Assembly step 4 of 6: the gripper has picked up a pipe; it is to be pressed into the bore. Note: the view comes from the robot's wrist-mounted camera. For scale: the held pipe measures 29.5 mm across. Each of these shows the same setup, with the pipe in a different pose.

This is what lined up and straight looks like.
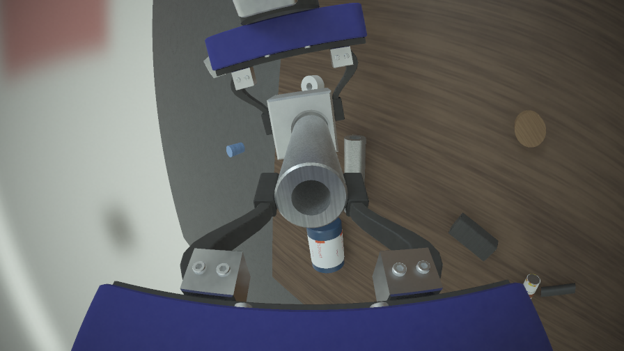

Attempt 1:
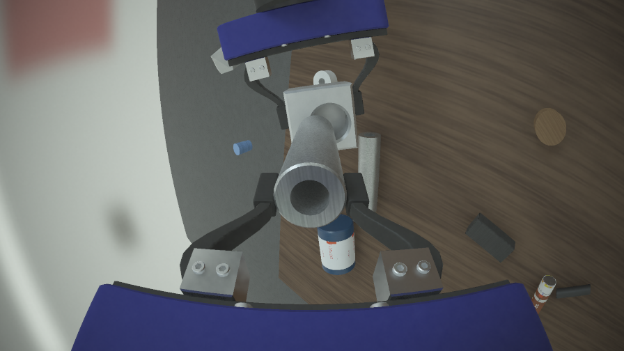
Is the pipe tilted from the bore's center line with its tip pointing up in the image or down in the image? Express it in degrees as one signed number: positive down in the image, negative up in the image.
0
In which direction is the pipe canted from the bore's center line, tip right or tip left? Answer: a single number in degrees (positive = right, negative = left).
1
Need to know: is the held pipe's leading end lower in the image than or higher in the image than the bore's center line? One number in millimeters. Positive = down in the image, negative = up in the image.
7.5
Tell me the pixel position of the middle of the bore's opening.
(330, 123)
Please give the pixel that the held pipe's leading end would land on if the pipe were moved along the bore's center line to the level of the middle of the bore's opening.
(315, 132)
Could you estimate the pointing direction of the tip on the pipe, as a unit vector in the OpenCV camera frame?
[0.03, -0.38, 0.92]

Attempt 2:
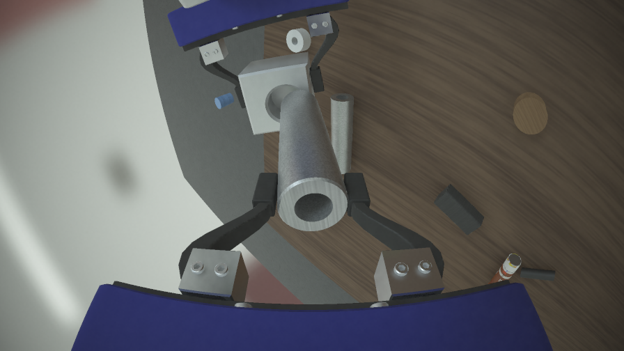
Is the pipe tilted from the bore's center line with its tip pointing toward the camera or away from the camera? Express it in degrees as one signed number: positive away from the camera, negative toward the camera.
3
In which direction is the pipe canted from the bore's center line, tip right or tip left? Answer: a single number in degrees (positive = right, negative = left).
-5
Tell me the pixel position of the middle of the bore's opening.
(286, 104)
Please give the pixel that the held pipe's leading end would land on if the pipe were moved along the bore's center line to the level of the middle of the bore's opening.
(299, 105)
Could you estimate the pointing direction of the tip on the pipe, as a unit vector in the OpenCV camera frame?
[-0.09, -0.58, 0.81]

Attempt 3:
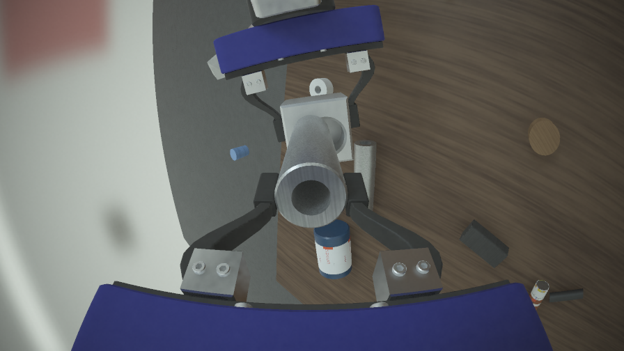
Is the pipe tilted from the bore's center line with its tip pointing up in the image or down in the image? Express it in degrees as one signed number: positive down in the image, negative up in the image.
0
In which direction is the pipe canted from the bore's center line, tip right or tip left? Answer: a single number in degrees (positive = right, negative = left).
0
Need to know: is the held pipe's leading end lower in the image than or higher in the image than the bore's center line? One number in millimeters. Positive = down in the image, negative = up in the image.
-4.0
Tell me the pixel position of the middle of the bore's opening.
(326, 137)
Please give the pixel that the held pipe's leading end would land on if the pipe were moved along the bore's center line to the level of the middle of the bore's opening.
(311, 132)
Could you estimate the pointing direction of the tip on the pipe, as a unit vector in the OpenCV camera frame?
[0.00, -0.38, 0.92]

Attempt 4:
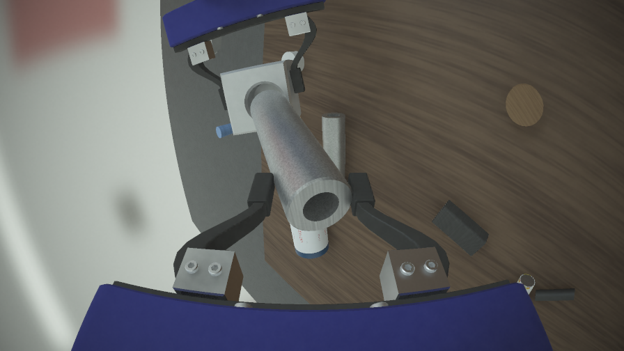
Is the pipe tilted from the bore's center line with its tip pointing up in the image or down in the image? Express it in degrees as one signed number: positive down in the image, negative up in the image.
-10
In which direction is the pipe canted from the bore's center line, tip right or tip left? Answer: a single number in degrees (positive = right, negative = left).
-21
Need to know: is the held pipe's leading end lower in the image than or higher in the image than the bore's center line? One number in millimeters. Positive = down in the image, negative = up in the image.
2.9
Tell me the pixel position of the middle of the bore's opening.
(265, 102)
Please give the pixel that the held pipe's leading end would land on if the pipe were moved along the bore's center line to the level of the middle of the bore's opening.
(271, 105)
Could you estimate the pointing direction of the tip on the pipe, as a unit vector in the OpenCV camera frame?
[-0.32, -0.57, 0.76]

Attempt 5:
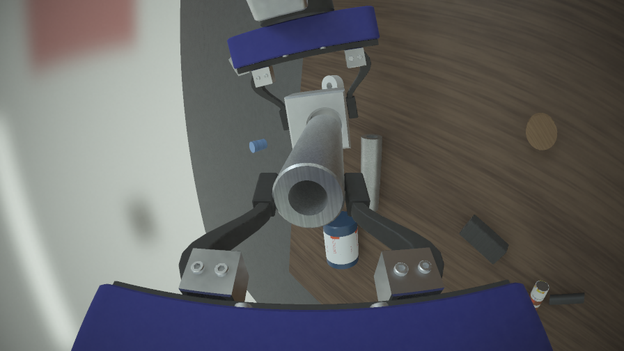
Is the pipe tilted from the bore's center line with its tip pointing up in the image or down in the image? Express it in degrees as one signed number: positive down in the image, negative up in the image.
0
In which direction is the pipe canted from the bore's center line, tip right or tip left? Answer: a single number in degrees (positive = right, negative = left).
0
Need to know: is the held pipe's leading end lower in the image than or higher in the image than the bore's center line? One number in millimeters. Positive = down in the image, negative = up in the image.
0.0
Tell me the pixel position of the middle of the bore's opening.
(325, 126)
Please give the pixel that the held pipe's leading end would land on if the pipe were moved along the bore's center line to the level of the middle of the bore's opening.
(325, 126)
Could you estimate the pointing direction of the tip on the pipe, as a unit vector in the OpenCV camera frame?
[0.10, -0.39, 0.92]

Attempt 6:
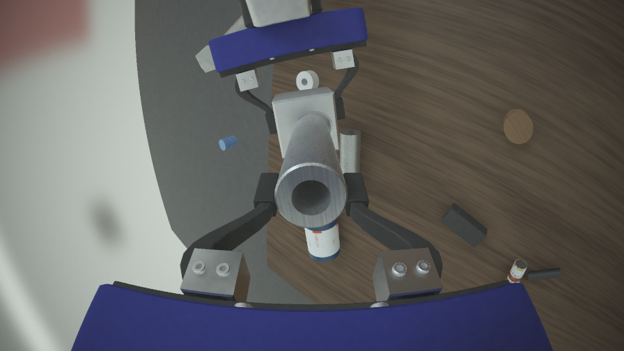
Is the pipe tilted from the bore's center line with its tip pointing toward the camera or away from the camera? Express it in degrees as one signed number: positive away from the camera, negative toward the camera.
4
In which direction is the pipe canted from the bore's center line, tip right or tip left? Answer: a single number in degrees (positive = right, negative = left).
3
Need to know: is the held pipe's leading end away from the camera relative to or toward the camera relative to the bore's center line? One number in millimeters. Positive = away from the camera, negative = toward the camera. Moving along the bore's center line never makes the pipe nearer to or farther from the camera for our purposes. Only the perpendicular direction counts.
-4.3
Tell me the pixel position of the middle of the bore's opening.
(314, 129)
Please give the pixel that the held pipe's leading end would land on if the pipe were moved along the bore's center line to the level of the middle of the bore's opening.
(309, 126)
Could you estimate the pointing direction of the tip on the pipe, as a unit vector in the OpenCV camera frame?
[0.00, -0.38, 0.92]

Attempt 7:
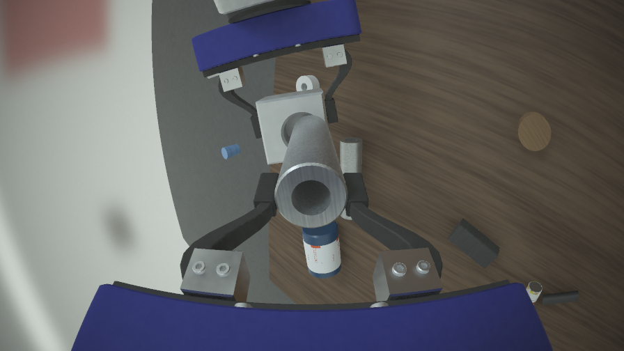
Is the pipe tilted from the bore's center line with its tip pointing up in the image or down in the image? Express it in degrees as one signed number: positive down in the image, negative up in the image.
0
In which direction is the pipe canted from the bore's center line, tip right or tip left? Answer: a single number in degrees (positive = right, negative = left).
0
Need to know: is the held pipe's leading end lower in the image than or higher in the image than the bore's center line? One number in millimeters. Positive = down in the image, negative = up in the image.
0.1
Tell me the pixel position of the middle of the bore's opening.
(302, 132)
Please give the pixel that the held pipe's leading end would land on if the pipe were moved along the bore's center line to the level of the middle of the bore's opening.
(311, 133)
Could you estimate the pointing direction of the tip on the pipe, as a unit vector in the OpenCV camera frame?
[0.00, -0.38, 0.92]
